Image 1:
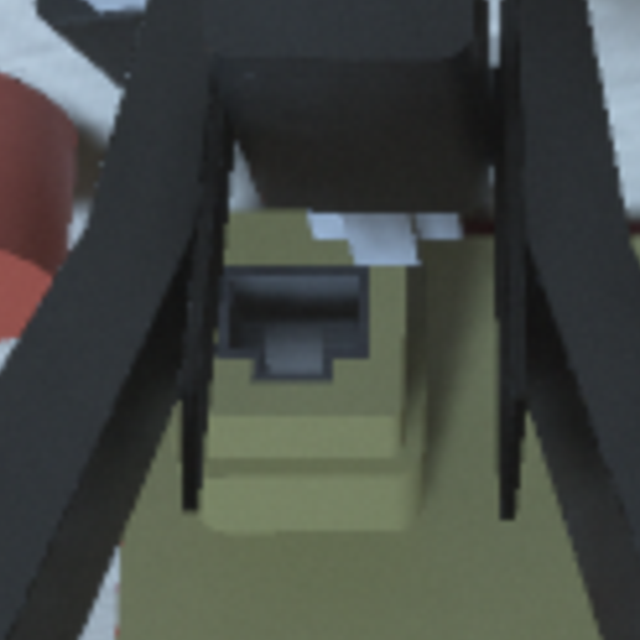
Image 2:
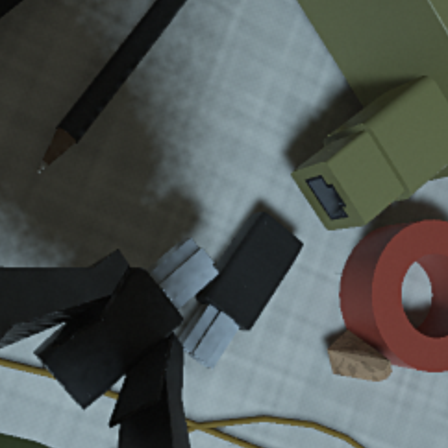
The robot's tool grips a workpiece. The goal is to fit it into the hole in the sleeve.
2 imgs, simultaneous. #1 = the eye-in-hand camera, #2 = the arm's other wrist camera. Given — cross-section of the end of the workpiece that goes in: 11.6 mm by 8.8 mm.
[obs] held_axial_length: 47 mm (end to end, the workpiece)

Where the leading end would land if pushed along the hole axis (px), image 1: [395, 341]
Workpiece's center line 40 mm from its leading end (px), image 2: [80, 361]
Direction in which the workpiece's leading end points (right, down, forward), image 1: [-0.01, 0.38, 0.92]
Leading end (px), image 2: [200, 255]
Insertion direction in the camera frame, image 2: [0.76, -0.58, 0.30]
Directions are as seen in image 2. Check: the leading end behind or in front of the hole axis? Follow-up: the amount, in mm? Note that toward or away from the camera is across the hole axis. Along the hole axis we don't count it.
In front, 5 mm
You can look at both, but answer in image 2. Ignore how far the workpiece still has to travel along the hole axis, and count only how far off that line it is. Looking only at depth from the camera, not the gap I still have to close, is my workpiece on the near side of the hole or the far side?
It's on the near side.
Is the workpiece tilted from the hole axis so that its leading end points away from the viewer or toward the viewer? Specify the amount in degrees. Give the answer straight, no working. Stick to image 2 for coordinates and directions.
Away, 1°
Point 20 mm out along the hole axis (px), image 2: [275, 239]
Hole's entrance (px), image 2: [326, 198]
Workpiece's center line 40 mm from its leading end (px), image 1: [349, 13]
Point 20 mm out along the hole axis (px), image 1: [283, 246]
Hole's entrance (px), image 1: [294, 311]
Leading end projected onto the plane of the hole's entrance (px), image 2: [313, 168]
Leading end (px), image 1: [389, 199]
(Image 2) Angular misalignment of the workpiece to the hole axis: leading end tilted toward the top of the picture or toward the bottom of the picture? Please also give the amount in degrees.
Up, 3°
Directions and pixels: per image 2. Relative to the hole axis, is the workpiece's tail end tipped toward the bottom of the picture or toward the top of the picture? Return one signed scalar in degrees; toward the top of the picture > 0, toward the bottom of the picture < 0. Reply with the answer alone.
-3
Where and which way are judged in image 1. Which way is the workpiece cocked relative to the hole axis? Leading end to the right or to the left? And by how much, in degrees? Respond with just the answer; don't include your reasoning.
Right, 3°
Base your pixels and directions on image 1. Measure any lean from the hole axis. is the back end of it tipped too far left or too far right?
left
